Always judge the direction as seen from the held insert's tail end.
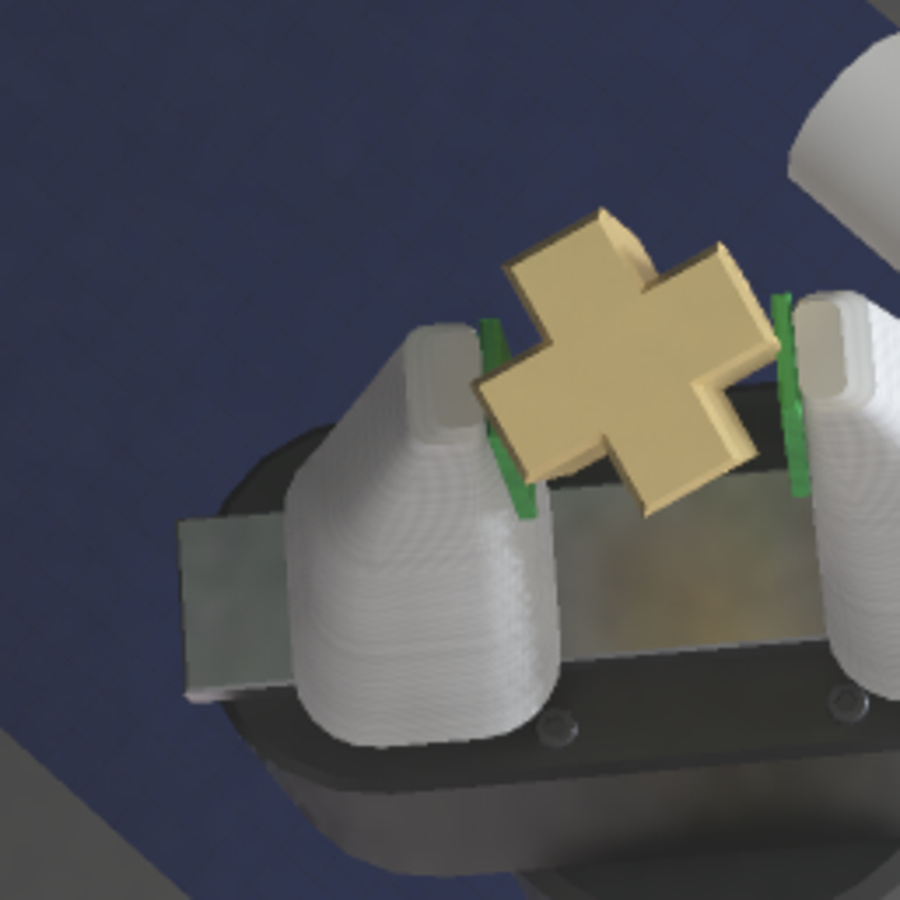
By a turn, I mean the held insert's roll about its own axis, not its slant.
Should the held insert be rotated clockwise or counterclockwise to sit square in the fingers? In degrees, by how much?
24 degrees counterclockwise
